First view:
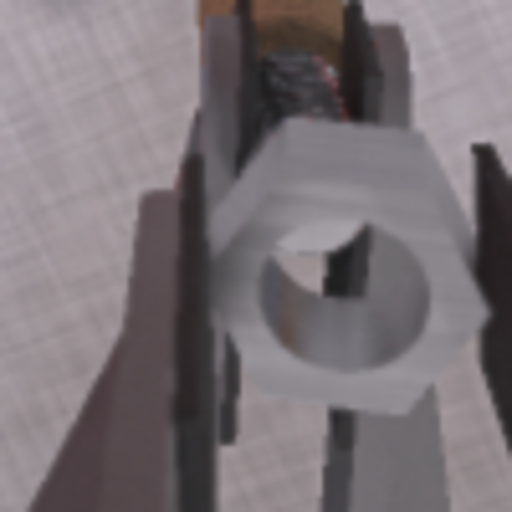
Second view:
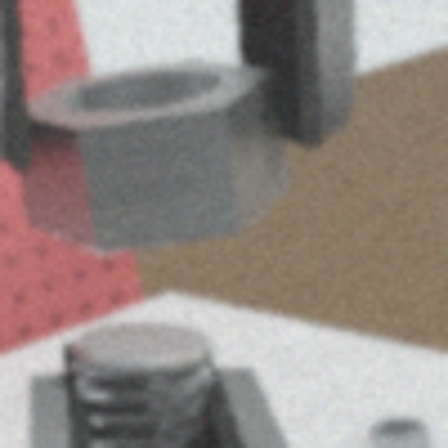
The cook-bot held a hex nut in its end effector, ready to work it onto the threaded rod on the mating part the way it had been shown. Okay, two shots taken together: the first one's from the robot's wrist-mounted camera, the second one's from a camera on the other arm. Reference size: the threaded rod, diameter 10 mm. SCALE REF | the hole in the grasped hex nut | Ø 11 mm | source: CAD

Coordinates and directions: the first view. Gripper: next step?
Swing the hex nut's tail end 8 deg to the right and 4 deg toward the viewer, pivoting on its leading end. Shift the hex nut 2 mm to the left and 1 mm away from the viewer. Then push it straight on.

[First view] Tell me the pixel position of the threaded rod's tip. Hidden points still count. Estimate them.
(308, 196)

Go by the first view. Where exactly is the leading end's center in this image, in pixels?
(345, 228)

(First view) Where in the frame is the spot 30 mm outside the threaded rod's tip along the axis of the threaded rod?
(353, 413)

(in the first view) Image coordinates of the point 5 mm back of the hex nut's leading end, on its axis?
(344, 267)

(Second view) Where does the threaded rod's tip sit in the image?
(141, 339)

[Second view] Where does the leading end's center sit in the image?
(159, 209)

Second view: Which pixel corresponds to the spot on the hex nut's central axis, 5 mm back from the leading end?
(148, 140)

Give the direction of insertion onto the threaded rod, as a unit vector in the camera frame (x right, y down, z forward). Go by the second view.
[0.05, 1.00, 0.04]

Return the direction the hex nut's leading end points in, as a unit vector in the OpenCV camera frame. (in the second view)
[0.17, 0.98, 0.14]

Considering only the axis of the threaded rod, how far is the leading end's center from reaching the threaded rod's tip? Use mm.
9 mm

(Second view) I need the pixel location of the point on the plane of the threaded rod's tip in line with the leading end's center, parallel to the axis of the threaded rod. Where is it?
(164, 333)

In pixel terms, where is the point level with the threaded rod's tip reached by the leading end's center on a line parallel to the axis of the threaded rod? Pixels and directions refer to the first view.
(333, 178)

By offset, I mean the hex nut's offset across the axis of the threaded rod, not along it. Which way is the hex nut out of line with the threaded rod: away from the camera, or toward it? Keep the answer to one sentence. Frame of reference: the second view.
It is out of line away from the camera.

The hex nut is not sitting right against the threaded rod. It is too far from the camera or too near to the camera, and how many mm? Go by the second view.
Too far from the camera, by 2 mm.
